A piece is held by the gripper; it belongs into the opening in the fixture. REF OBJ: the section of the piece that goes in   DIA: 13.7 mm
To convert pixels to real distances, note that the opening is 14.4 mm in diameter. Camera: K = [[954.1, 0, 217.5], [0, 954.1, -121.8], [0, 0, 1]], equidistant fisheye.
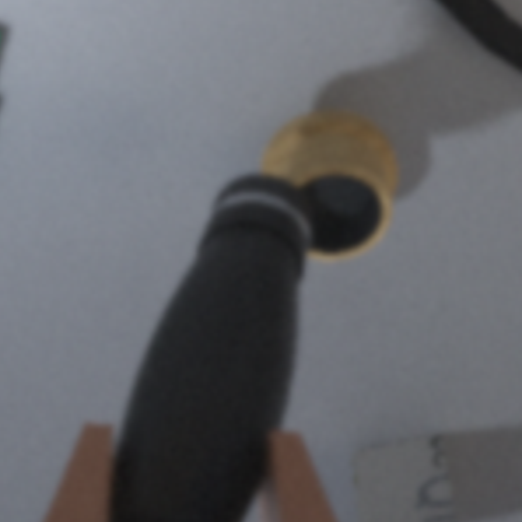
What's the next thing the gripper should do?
Tilt the piece's back end 9° right, pivoting on its tip. Shift the piece 10 mm right and 9 mm away from the camera. Then push it straight in.

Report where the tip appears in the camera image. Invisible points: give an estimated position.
(264, 213)

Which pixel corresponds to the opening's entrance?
(333, 215)

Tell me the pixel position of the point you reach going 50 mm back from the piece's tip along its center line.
(179, 496)

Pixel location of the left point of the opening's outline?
(285, 218)

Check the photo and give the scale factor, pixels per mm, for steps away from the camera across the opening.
5.4

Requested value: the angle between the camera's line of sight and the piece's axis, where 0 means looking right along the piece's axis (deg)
35°

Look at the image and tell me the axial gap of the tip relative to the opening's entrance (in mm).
12 mm

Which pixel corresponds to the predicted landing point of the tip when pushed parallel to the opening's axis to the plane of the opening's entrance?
(264, 168)

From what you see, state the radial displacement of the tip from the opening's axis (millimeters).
13 mm
